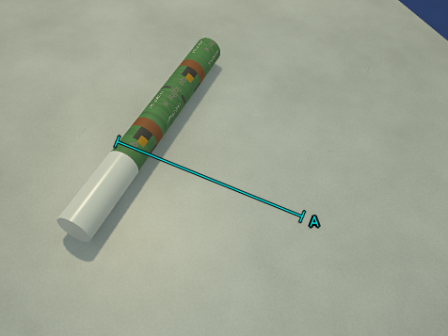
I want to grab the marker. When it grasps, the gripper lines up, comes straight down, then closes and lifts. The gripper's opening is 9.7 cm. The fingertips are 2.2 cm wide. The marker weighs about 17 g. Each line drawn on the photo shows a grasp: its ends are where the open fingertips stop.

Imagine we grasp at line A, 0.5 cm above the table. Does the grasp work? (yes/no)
yes
